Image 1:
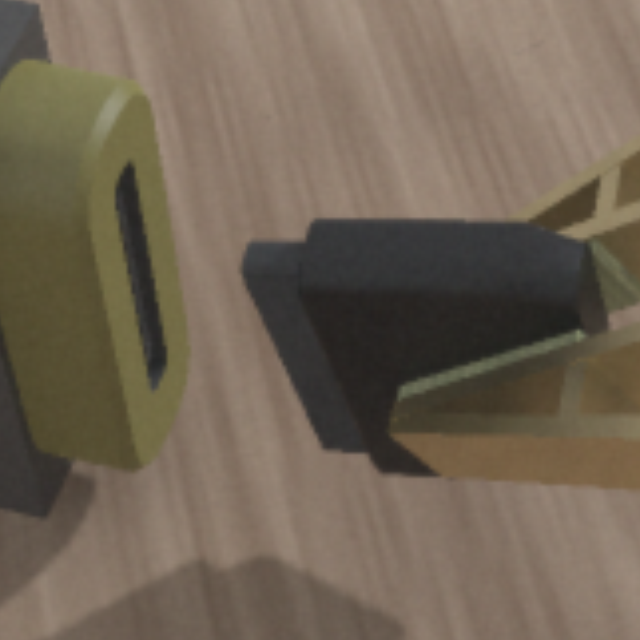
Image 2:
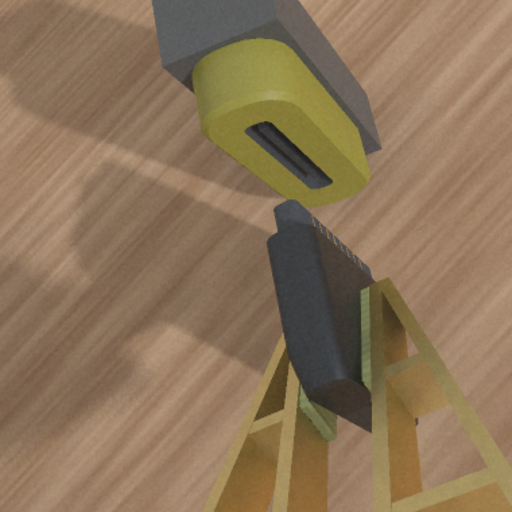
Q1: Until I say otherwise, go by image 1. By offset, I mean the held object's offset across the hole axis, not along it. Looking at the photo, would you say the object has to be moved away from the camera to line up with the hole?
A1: No

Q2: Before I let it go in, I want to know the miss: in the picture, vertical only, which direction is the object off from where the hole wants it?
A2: Down

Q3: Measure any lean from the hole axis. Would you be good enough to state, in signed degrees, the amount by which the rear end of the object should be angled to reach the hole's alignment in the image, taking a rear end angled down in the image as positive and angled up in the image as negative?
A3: +10.0°

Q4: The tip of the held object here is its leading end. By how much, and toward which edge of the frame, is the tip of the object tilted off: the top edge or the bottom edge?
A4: 10.0° toward the bottom edge

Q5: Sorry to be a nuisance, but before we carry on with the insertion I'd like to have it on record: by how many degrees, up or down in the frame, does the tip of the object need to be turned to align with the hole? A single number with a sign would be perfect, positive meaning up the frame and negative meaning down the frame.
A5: +10.0°

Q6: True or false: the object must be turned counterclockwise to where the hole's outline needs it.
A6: False

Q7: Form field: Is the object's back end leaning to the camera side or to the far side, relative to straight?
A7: The back end leans 7.1° to the camera side.
